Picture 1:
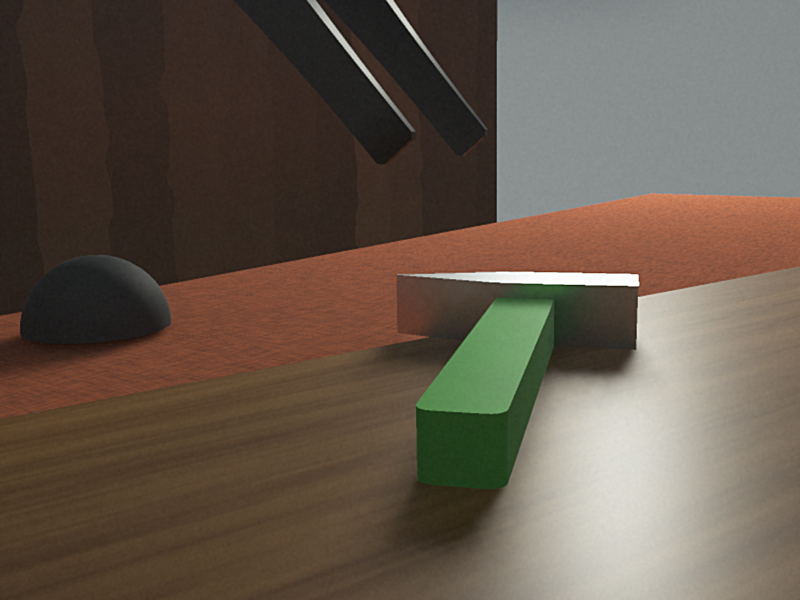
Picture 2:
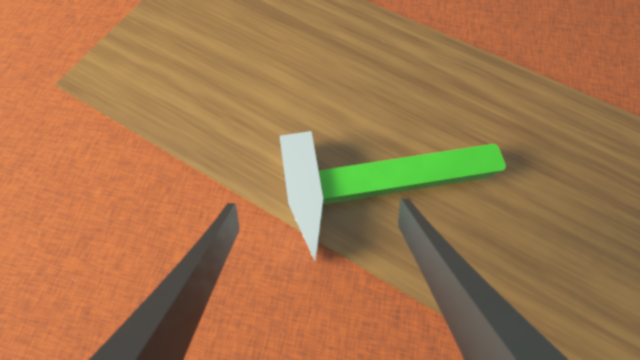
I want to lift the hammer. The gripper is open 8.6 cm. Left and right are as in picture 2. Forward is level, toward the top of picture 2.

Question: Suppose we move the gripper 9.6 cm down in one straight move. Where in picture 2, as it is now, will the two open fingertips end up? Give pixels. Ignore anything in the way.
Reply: (268, 238) and (369, 235)

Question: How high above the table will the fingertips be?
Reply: -1.8 cm

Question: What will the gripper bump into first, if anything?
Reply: The table

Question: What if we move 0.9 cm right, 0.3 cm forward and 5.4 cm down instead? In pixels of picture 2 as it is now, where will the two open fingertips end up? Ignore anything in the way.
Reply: (272, 226) and (392, 223)

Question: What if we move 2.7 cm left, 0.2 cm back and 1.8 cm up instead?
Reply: (169, 213) and (351, 208)
